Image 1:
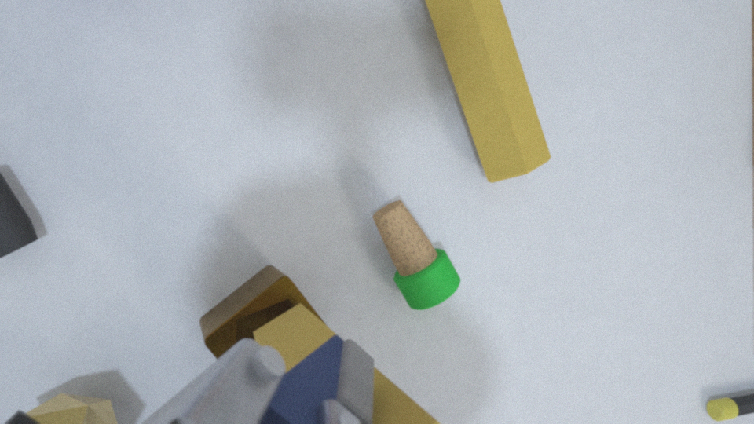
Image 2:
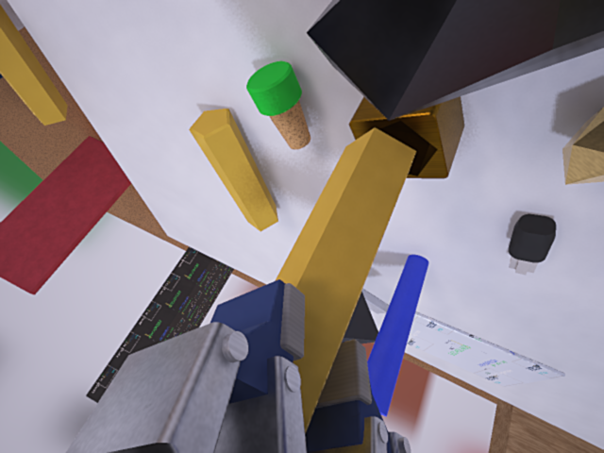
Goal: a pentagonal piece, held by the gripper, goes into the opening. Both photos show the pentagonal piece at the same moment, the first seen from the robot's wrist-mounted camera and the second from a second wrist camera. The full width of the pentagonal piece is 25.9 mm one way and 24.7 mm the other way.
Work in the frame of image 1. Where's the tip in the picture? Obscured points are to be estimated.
(293, 346)
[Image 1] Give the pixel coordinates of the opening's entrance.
(274, 343)
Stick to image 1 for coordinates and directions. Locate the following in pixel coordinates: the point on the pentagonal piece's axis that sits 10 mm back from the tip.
(301, 355)
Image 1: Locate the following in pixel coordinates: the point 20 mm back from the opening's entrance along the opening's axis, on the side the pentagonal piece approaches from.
(287, 361)
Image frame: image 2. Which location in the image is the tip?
(381, 155)
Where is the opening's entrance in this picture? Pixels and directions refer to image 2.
(398, 150)
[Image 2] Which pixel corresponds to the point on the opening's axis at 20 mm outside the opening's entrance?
(380, 191)
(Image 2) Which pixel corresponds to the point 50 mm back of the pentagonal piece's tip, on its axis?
(328, 271)
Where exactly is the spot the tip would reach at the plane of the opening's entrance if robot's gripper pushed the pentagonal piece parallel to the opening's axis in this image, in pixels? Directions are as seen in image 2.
(386, 145)
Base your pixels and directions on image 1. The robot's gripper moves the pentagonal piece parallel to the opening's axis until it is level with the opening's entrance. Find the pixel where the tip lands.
(290, 342)
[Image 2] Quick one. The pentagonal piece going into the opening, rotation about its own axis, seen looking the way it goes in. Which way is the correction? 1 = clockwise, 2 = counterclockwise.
1
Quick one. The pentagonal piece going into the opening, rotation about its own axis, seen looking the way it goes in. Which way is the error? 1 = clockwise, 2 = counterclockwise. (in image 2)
2
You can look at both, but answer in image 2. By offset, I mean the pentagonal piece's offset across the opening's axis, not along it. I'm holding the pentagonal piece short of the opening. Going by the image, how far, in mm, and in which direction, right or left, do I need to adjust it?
4.8 mm, right
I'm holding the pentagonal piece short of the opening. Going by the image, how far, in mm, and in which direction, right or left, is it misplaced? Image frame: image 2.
4.8 mm, left
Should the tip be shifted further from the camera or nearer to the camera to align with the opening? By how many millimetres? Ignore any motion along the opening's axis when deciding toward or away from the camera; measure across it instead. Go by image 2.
further, 0.6 mm
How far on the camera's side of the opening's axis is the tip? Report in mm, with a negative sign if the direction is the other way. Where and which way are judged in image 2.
0.6
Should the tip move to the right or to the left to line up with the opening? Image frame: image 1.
left
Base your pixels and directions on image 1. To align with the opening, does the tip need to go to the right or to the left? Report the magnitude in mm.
left, 4.8 mm
